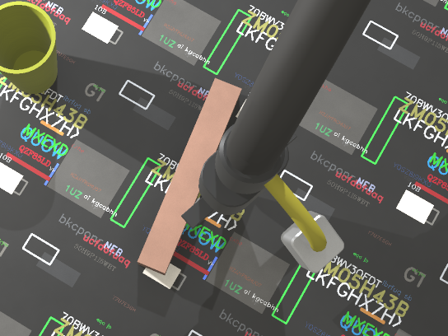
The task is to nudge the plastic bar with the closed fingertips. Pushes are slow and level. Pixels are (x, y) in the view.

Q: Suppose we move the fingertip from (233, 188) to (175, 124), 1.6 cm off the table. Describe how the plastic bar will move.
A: It slides, and turns counterclockwise by about 30° (seen from above).
